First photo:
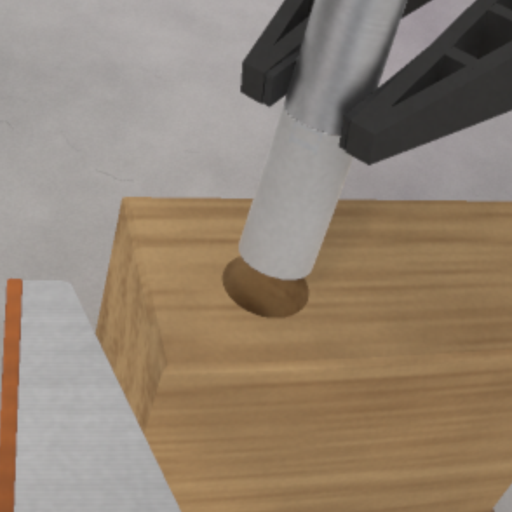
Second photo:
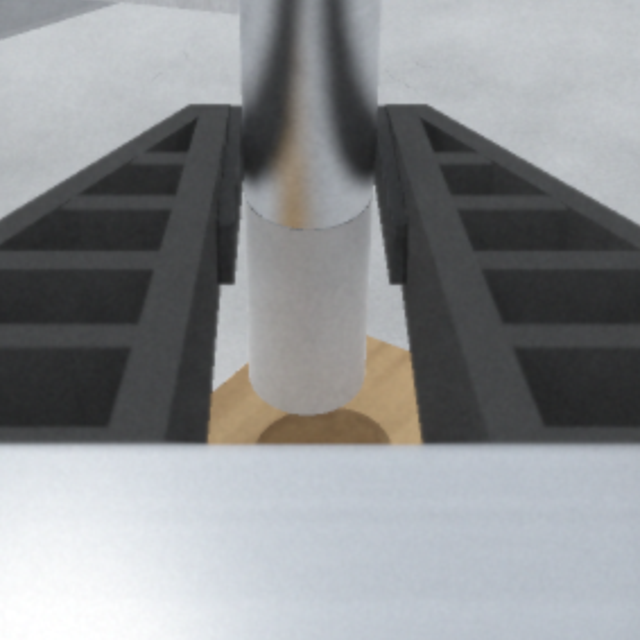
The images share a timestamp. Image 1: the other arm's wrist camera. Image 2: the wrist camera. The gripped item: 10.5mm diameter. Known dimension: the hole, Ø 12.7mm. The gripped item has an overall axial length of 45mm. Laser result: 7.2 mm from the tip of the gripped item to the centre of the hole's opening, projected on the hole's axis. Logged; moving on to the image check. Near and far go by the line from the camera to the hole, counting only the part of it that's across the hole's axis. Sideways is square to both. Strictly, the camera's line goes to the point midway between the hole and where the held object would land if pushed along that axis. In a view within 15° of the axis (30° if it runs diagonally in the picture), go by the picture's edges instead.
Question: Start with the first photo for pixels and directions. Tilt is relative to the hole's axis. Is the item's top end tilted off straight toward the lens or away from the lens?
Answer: Away from the lens, 9.9 degrees.
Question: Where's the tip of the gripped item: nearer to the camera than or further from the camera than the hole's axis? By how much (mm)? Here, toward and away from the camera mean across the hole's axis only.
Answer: Nearer, 2.3 mm
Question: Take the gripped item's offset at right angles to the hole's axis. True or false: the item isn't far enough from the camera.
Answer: True
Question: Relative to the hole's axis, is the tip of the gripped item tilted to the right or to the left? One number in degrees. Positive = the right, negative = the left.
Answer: -0.5
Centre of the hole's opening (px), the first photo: [265, 284]
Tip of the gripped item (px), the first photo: [274, 258]
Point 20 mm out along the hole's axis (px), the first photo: [303, 175]
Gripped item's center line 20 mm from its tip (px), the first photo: [319, 128]
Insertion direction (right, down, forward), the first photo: [-0.11, 0.77, 0.63]
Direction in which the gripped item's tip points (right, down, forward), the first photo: [-0.18, 0.85, 0.50]
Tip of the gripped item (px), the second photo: [306, 373]
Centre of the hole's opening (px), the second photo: [322, 451]
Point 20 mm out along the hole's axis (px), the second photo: [309, 268]
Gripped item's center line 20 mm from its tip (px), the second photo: [308, 204]
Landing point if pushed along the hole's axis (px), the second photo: [311, 436]
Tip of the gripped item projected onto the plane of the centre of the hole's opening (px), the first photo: [261, 295]
